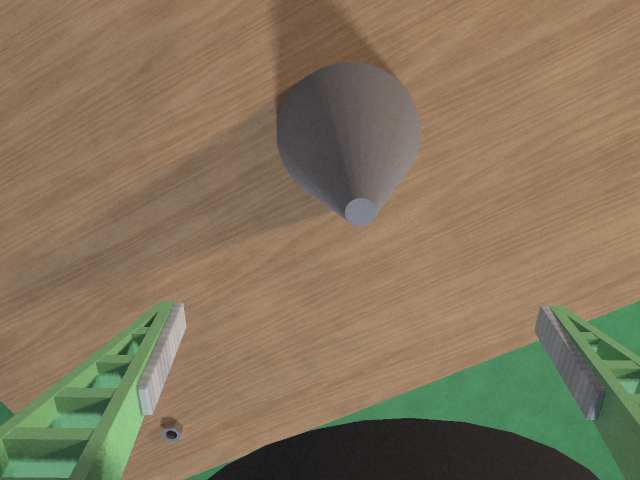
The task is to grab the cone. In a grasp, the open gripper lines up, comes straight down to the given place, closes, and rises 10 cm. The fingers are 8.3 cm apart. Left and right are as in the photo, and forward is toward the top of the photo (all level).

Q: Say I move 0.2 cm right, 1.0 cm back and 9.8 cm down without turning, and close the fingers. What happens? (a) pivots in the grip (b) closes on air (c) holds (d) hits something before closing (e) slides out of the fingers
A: c
